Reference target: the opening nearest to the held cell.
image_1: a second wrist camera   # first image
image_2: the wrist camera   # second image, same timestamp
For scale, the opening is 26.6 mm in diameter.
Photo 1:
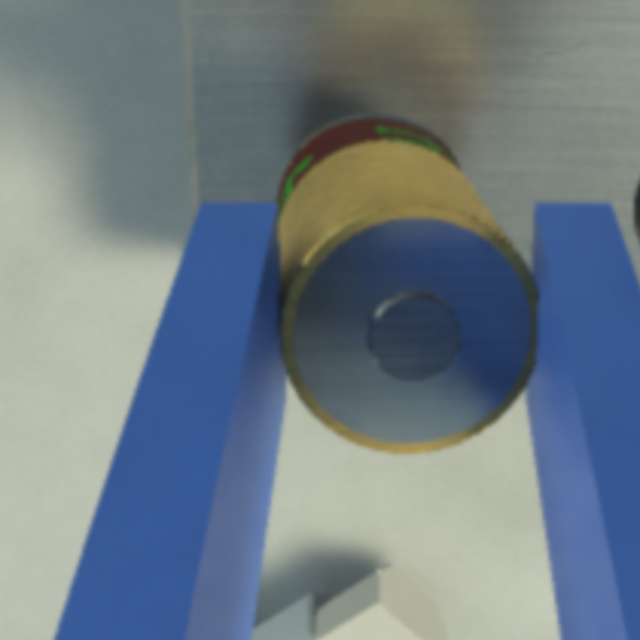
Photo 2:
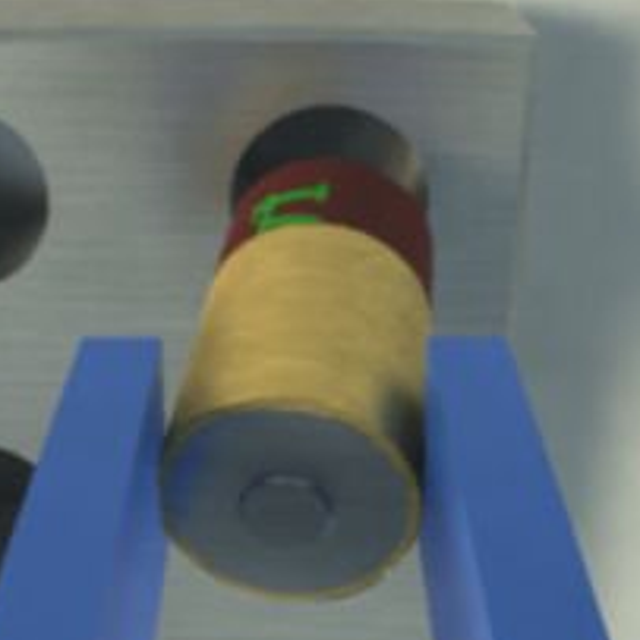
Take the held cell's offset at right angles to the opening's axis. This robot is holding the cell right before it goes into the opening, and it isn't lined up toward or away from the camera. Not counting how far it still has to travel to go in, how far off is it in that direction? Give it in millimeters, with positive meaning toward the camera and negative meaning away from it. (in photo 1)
+3 mm
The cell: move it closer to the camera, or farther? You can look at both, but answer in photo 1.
Farther
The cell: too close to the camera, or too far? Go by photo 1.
Too close
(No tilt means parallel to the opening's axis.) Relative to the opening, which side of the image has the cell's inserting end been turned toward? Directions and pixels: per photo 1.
Left
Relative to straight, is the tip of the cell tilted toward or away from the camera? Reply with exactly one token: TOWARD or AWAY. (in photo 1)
AWAY
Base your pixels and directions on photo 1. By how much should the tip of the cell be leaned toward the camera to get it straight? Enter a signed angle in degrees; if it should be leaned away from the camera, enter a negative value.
10.4°
